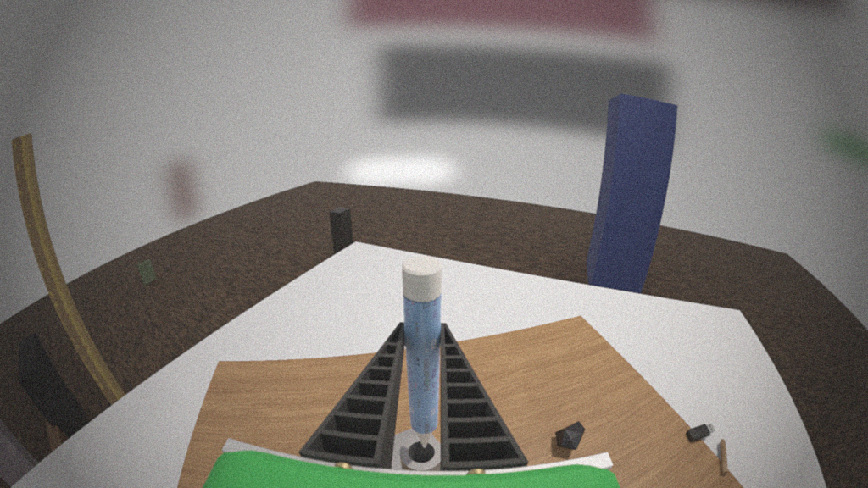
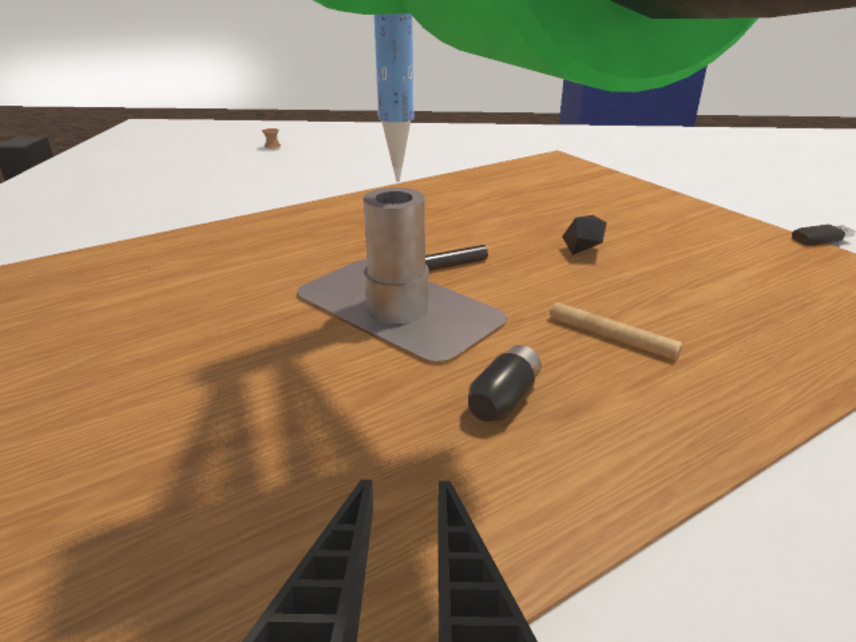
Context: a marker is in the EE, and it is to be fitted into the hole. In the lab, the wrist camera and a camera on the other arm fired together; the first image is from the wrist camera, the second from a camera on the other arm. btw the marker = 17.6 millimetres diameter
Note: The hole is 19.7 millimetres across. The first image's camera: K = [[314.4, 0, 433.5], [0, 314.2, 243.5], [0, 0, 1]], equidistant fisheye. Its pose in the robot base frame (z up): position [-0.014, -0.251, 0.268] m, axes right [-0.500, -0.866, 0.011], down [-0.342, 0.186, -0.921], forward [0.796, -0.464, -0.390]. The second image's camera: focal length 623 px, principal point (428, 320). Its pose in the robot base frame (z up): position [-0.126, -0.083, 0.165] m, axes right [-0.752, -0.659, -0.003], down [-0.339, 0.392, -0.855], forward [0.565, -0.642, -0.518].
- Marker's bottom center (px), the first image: (424, 446)
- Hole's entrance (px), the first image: (421, 452)
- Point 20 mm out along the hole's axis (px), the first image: (420, 438)
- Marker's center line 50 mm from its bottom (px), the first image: (423, 407)
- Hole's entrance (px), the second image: (394, 197)
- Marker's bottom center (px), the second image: (398, 181)
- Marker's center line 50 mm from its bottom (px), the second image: (395, 79)
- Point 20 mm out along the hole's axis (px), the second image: (392, 159)
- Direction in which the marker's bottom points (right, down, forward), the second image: [0.00, 0.86, 0.52]
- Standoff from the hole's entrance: 8.3 mm
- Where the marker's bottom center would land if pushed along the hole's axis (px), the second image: (398, 197)
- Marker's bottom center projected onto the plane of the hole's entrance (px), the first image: (424, 452)
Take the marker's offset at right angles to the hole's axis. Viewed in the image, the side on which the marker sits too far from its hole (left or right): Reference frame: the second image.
Right
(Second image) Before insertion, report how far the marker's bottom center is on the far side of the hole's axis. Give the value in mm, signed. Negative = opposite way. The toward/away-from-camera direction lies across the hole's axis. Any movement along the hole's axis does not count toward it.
0.7
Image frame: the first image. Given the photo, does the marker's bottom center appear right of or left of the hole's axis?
Right
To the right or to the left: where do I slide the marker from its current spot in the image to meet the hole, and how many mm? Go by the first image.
To the left, 2.4 mm
